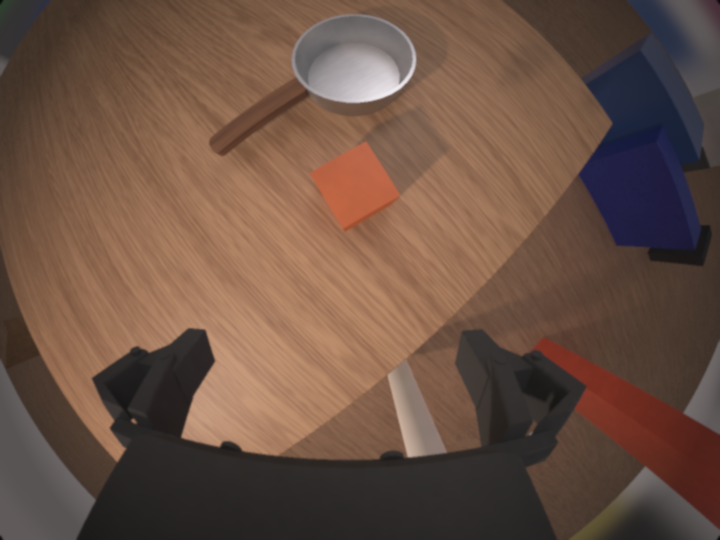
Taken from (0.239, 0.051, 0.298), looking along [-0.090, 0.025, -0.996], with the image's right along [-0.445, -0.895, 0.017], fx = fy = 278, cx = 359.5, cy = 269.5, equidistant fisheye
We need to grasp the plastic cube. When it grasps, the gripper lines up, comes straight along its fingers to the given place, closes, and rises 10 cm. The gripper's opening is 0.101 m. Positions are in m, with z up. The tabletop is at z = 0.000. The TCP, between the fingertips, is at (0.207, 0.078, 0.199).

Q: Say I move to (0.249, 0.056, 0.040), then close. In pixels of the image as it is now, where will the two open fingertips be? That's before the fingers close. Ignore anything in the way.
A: (292, 237) and (399, 237)

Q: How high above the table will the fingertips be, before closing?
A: 0.040 m

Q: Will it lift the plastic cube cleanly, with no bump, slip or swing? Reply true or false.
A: false

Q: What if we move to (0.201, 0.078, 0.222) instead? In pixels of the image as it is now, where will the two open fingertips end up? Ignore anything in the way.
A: (191, 381) and (485, 384)

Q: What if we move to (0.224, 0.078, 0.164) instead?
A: (226, 295) and (421, 295)

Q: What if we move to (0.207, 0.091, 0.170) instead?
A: (220, 336) and (416, 339)

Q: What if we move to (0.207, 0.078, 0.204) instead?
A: (205, 349) and (461, 352)

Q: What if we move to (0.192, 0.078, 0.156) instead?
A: (259, 342) and (440, 341)

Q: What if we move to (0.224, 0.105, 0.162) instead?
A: (193, 314) and (373, 318)

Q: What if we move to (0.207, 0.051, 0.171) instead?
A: (280, 305) and (484, 302)

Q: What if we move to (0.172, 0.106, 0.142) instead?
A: (248, 377) and (404, 380)
